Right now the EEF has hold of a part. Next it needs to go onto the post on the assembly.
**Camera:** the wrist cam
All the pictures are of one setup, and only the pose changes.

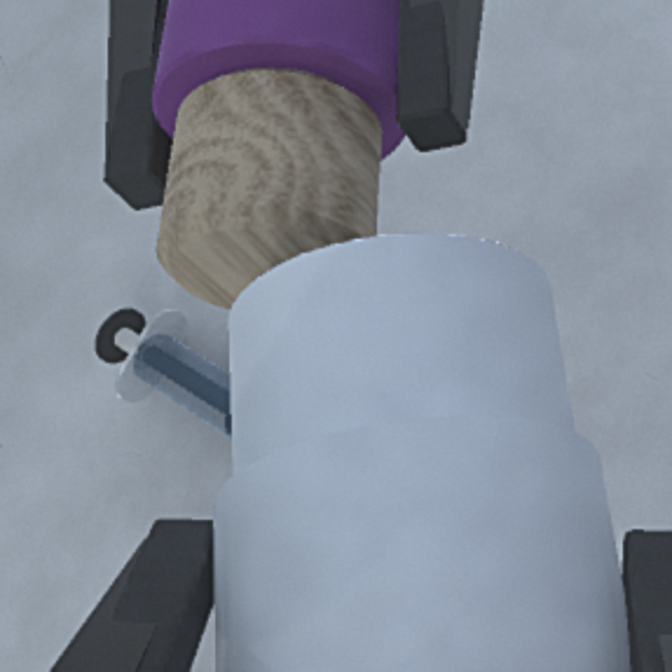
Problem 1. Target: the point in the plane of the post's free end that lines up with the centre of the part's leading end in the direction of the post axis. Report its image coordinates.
(394, 261)

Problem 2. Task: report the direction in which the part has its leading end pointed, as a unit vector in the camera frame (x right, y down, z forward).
[-0.14, -0.83, 0.54]

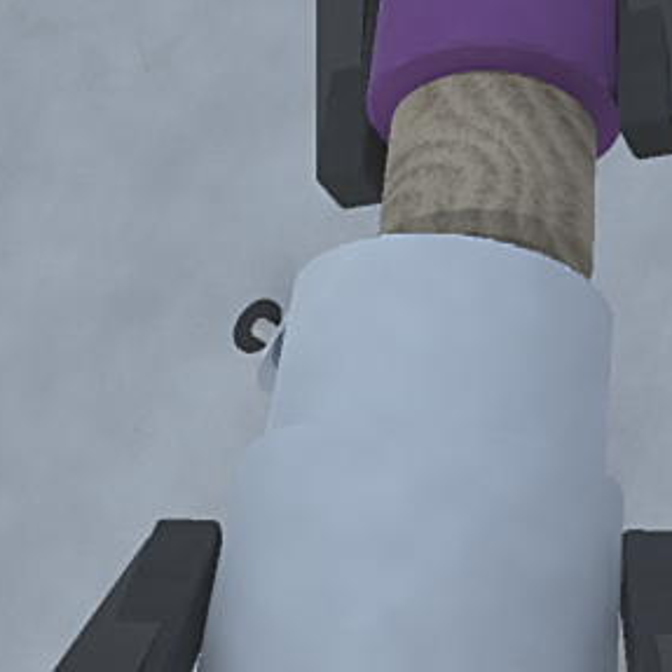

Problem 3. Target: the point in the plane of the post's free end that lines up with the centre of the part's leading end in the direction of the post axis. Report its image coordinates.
(456, 272)

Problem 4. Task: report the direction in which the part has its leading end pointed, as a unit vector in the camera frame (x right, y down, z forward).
[0.08, -0.83, 0.56]

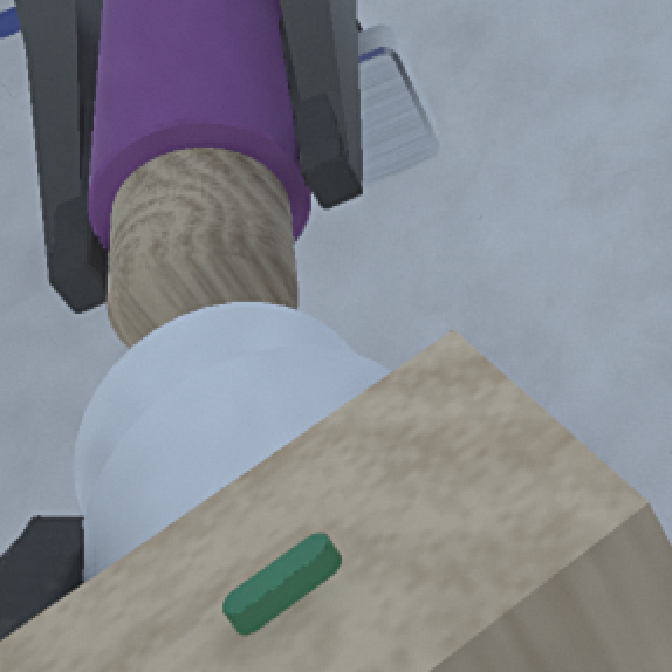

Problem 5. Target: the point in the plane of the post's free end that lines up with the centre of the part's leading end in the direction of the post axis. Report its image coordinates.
(224, 300)

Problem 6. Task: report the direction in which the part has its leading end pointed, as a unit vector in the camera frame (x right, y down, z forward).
[-0.43, -0.19, 0.88]

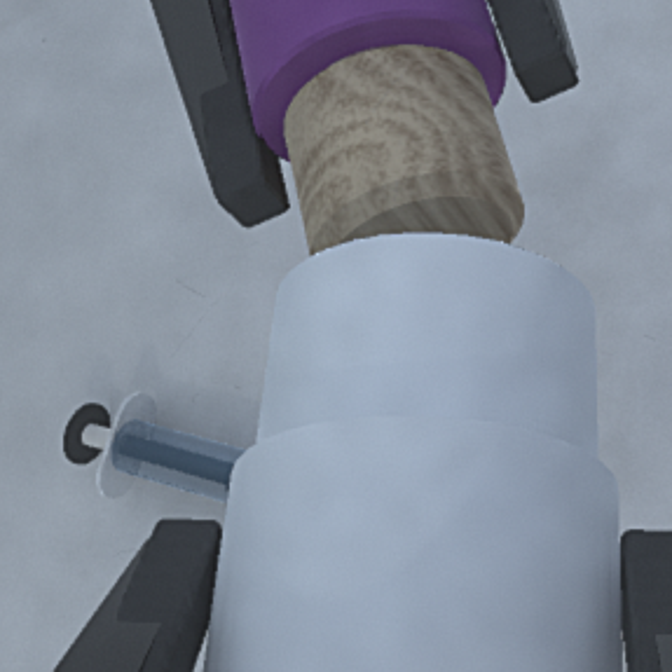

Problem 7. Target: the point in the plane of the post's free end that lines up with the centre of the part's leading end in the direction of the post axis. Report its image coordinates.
(423, 259)

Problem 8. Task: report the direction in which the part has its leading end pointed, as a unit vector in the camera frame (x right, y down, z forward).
[0.02, -0.82, 0.58]

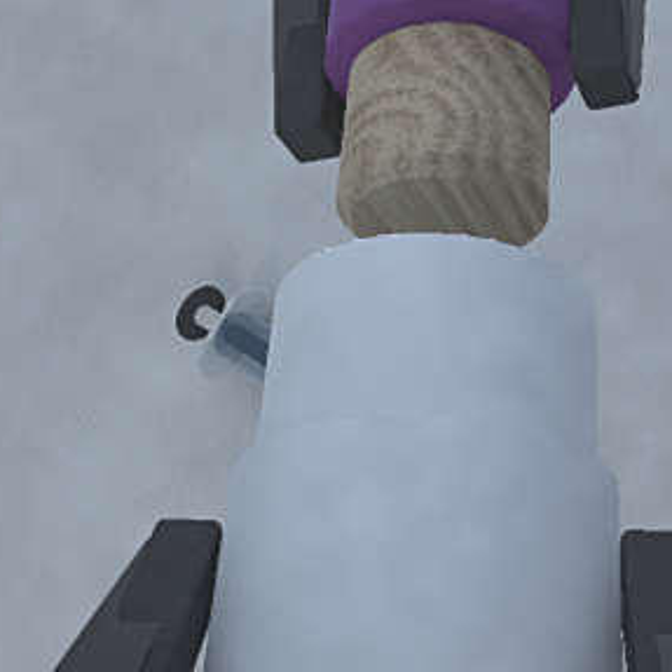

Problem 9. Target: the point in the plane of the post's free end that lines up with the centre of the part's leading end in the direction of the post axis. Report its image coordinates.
(441, 225)

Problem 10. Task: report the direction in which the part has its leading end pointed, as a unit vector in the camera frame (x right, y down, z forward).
[0.02, -0.82, 0.58]
